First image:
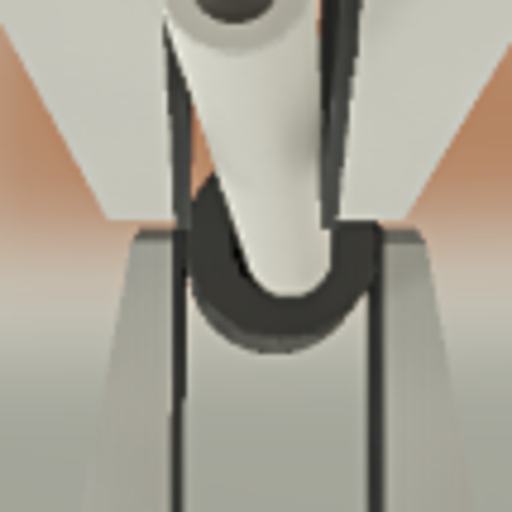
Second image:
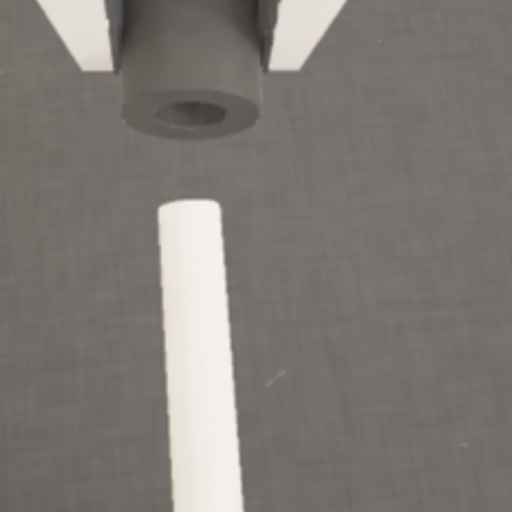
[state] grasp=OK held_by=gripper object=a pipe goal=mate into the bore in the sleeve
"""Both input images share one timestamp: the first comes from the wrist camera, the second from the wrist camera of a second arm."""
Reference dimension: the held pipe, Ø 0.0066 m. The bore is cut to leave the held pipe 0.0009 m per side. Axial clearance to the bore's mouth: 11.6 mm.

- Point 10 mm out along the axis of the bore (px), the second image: (192, 199)
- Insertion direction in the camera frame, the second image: [-0.01, -0.89, 0.45]
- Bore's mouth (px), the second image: (191, 116)

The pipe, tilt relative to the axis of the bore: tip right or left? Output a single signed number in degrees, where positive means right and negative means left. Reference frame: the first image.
3

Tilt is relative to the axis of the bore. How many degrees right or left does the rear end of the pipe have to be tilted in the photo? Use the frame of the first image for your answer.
3° right.
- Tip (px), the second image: (188, 208)
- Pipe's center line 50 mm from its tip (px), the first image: (262, 120)
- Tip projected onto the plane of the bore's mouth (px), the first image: (285, 267)
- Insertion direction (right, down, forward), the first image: [-0.06, 0.13, 0.99]
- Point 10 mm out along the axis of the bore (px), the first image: (283, 228)
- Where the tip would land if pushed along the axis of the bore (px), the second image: (188, 109)
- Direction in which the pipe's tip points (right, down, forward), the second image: [-0.07, -0.92, 0.40]
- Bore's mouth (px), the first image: (280, 241)
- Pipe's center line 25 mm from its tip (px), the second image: (204, 458)
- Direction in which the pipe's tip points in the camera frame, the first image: [0.00, 0.18, 0.98]
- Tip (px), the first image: (289, 254)

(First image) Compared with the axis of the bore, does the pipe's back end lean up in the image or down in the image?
Up

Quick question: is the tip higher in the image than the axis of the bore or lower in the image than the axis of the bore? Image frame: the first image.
Lower

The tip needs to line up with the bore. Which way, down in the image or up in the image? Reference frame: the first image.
Up

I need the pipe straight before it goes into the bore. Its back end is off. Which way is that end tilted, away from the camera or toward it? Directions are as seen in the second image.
Away from the camera.

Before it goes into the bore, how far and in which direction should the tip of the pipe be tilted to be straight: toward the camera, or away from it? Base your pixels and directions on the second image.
3° away from the camera

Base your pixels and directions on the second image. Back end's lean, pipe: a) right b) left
a

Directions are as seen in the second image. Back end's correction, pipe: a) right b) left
b
